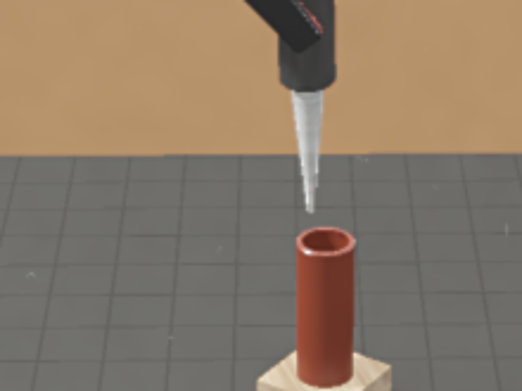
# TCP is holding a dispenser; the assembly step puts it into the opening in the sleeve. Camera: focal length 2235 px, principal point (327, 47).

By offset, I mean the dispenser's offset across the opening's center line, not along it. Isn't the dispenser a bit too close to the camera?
No
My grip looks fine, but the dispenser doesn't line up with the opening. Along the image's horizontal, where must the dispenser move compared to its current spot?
To the right of it.
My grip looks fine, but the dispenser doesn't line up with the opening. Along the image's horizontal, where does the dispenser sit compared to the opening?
To the left of it.
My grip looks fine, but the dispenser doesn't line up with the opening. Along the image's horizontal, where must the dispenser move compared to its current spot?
To the right of it.
